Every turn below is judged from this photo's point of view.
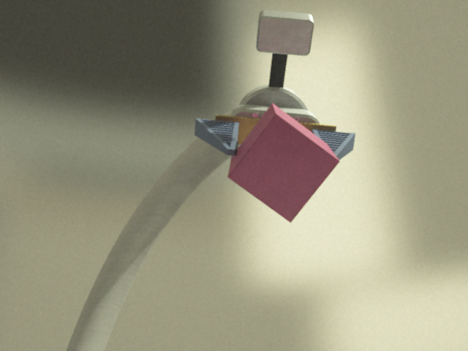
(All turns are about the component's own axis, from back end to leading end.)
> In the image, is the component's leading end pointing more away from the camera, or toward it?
toward
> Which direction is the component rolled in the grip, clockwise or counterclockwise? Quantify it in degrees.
31.3 degrees clockwise
